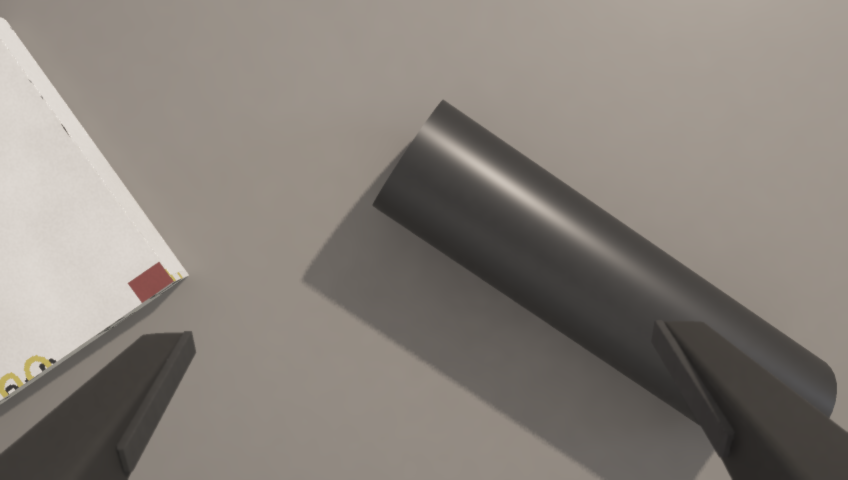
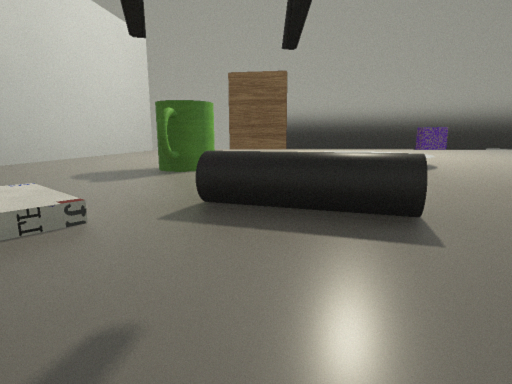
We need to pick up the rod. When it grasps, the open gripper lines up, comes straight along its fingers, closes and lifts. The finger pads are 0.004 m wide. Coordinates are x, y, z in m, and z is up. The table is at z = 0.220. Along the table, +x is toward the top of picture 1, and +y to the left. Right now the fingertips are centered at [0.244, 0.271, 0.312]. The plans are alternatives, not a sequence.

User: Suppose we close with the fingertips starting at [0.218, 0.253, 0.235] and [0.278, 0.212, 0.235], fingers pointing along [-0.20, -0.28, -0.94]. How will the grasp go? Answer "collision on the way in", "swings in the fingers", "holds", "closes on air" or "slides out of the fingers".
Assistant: holds

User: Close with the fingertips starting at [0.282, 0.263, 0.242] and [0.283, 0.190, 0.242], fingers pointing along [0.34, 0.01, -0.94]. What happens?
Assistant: A finger hits the rod on the way in.

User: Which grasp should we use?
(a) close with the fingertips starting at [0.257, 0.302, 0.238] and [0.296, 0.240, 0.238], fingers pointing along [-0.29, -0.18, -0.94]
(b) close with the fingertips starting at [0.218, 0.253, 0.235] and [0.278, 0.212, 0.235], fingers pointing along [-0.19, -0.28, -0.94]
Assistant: (b)

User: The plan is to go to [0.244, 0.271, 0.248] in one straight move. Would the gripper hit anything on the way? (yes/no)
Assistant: yes

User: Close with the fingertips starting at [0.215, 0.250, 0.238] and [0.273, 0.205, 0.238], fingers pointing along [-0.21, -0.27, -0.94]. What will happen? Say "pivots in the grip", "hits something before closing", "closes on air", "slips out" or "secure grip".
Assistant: secure grip

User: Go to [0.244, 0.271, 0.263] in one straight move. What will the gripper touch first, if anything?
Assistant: Nothing

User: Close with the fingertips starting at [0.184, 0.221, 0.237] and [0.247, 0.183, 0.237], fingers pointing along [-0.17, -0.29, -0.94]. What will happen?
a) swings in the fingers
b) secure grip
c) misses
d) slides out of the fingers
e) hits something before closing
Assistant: b
